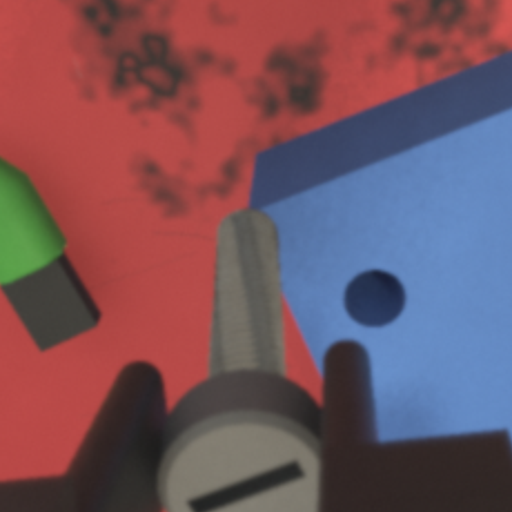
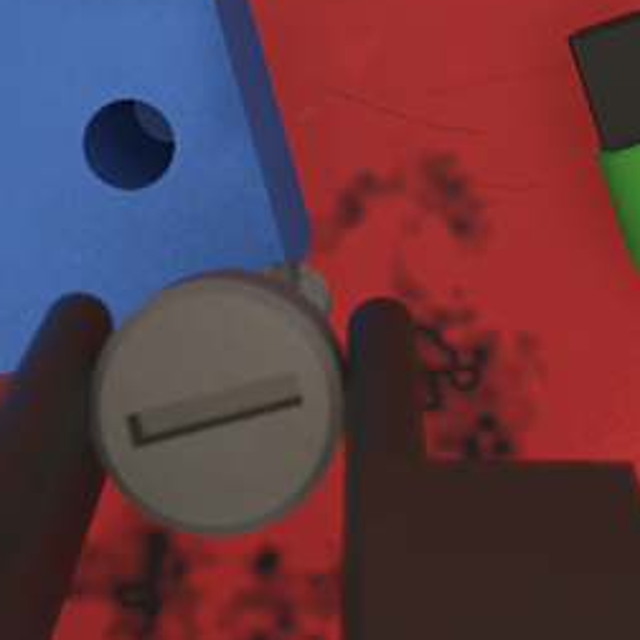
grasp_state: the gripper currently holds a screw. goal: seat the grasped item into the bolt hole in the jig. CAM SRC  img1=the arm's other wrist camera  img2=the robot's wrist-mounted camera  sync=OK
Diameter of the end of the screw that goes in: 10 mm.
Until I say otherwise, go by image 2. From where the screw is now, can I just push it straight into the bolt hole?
Not yet. Tilt the screw's back end 7° toward the bottom of the picture, pivoting on its tip. Move the screw 1.9 cm left and 1.7 cm toward the top of the picture. Then guide it straight in.
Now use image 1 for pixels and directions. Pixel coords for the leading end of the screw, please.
x=247, y=234
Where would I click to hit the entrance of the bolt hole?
x=374, y=298
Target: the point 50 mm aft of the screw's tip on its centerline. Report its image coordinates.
x=246, y=427
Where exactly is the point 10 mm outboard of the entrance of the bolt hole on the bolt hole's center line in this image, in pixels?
x=378, y=323
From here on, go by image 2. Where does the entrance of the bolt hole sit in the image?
x=128, y=144
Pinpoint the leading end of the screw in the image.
x=288, y=303
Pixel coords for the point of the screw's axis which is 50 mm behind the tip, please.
x=232, y=383
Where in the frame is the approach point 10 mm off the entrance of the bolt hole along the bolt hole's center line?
x=113, y=158
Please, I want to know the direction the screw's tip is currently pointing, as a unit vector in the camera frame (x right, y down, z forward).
[0.03, 0.04, 1.00]
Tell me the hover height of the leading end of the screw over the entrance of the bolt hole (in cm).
0.7 cm
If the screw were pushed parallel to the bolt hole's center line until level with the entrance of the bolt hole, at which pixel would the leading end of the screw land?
x=292, y=288
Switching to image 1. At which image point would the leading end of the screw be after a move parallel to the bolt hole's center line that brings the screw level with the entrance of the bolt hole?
x=249, y=220
